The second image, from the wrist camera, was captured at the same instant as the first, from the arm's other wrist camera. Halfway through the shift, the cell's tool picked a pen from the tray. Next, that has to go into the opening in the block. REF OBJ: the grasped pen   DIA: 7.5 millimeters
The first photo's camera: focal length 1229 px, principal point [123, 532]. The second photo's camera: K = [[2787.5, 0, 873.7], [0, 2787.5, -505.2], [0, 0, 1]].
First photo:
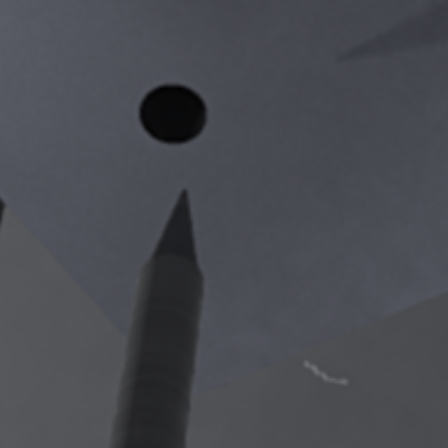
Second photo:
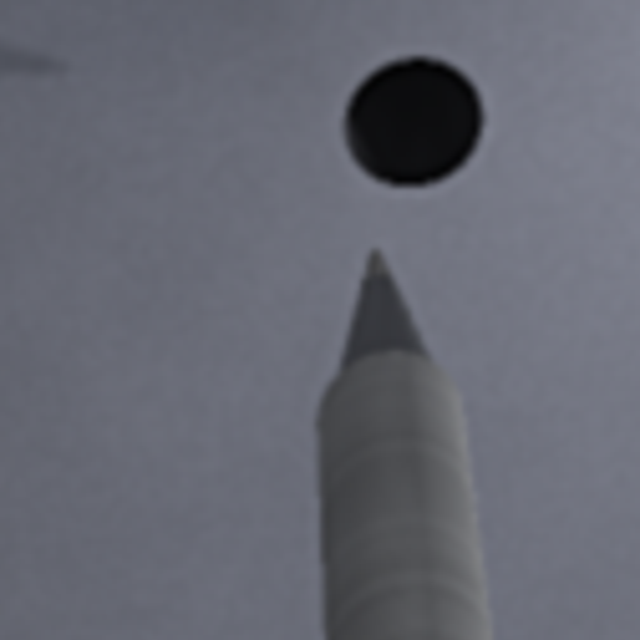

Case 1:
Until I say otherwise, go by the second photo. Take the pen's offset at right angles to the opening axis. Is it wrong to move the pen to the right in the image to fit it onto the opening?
No
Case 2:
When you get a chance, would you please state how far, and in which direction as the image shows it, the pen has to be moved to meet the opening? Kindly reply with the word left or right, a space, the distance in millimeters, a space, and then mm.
right 3 mm
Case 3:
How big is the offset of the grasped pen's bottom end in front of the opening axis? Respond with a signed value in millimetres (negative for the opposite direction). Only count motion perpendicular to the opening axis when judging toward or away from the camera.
0
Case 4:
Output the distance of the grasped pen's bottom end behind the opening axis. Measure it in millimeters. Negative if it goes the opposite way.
0
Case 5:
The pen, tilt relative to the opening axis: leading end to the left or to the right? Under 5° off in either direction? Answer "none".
none
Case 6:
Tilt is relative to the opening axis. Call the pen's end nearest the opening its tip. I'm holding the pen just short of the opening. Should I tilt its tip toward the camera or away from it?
Away from the camera.
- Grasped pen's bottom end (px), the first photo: [184, 191]
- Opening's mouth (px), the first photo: [173, 114]
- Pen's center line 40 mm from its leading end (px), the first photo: [150, 423]
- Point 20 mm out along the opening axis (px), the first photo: [160, 210]
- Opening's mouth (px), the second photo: [414, 122]
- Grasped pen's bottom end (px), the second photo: [375, 254]
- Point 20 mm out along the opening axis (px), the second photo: [437, 258]
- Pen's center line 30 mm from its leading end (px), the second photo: [401, 556]
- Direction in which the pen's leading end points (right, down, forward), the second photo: [-0.21, -0.22, 0.95]
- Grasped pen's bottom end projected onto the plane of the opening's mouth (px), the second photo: [359, 126]
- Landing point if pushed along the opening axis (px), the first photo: [194, 101]
